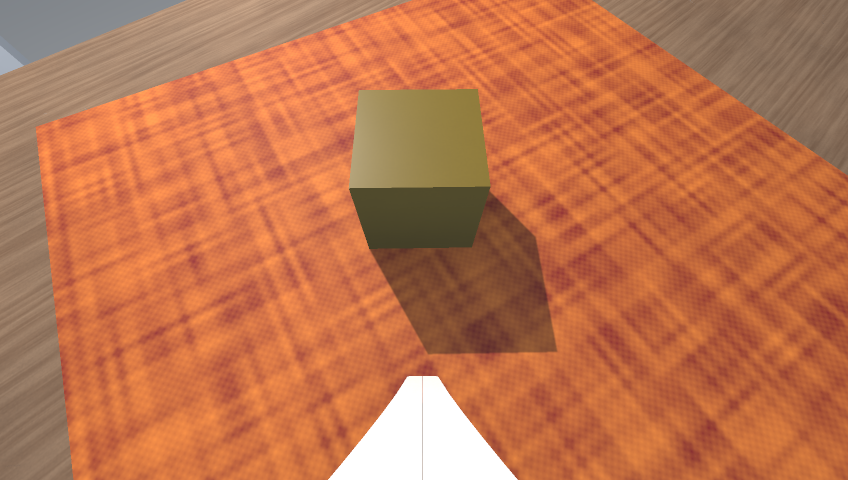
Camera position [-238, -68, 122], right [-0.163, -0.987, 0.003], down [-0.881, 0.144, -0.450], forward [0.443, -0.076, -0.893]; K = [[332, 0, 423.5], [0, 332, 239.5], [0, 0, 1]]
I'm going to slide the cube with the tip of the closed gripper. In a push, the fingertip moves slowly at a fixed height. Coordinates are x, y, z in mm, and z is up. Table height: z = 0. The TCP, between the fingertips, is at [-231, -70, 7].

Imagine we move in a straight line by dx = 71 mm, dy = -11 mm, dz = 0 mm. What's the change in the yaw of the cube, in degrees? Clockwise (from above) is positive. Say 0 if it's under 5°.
0
